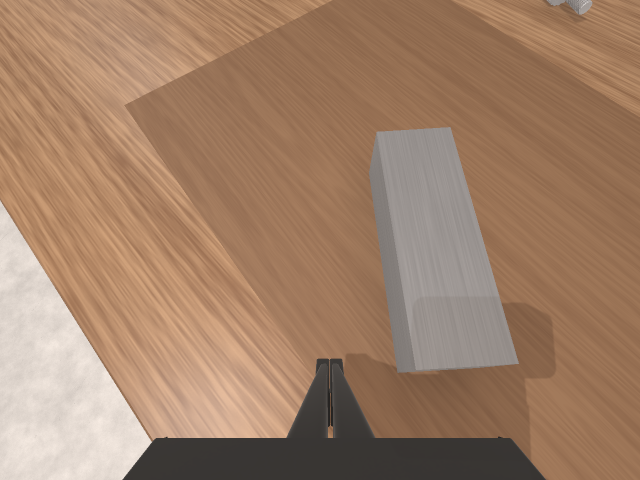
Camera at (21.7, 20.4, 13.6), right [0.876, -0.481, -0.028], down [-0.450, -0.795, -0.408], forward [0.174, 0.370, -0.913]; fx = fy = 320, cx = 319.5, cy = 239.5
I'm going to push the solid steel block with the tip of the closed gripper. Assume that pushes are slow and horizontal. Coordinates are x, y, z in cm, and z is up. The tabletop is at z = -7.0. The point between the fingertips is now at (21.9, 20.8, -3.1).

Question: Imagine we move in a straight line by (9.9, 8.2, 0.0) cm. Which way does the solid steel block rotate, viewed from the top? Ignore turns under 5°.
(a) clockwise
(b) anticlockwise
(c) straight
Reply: a
